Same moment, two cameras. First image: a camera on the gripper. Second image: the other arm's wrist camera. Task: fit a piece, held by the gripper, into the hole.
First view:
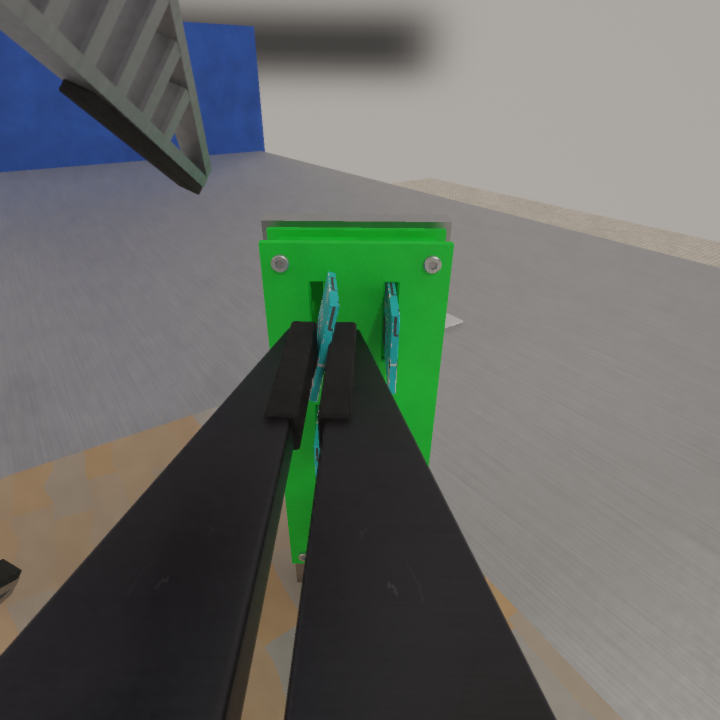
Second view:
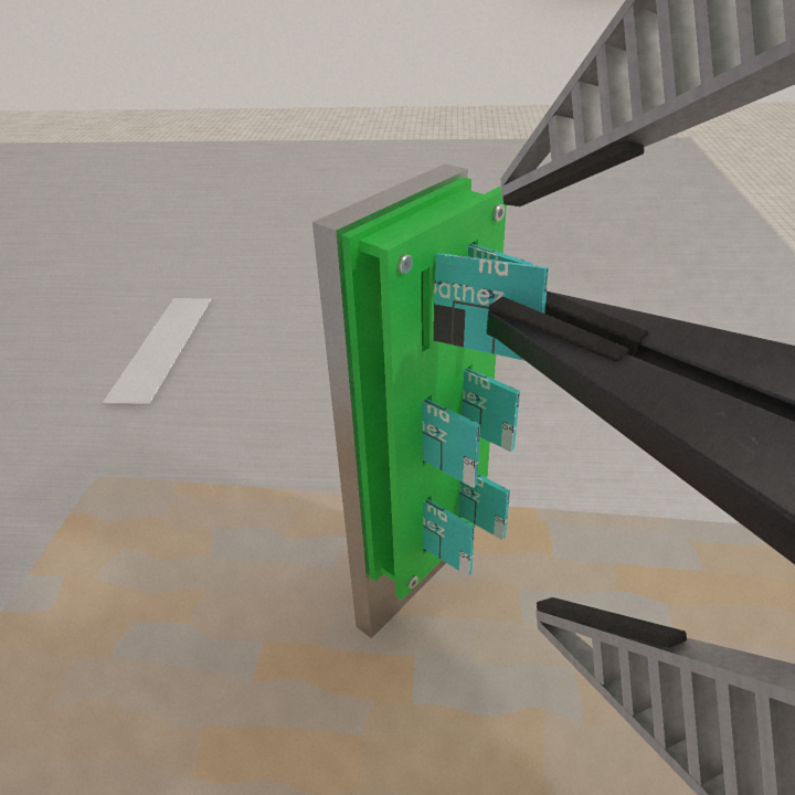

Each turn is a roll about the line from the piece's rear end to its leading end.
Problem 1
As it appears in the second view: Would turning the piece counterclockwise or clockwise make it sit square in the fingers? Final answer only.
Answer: counterclockwise
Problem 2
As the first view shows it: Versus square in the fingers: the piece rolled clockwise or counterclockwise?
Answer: clockwise
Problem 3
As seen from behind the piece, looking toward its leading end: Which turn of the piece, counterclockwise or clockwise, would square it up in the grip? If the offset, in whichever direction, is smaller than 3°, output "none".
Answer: counterclockwise
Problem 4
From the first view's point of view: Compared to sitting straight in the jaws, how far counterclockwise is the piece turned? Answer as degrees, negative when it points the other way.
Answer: -13.0
